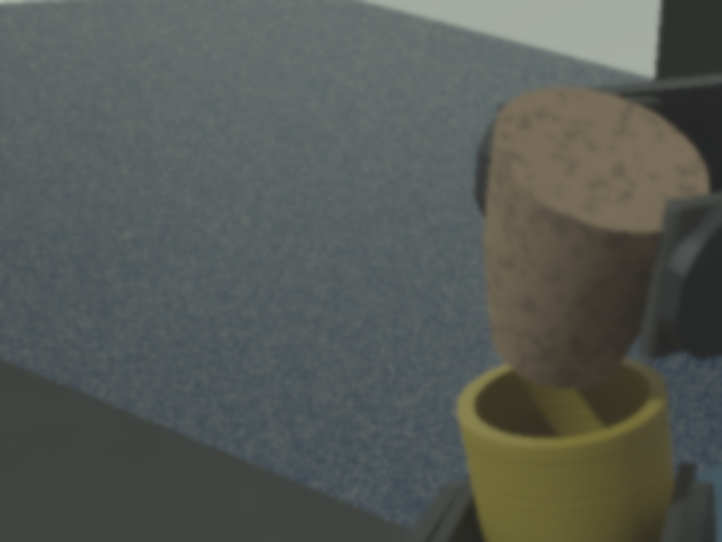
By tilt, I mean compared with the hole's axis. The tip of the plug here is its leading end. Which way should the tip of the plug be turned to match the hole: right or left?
Right
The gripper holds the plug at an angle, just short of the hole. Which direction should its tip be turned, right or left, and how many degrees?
Right, 16 degrees
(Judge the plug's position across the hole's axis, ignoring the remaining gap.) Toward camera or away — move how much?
4 mm toward the camera.
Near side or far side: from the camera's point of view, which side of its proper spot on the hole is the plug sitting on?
Far side
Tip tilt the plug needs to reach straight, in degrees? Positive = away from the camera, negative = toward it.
-23°
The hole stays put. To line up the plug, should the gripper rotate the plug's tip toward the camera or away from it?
Rotate the tip 23° toward the camera.
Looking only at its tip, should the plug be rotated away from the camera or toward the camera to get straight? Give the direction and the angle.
Toward the camera, 23°
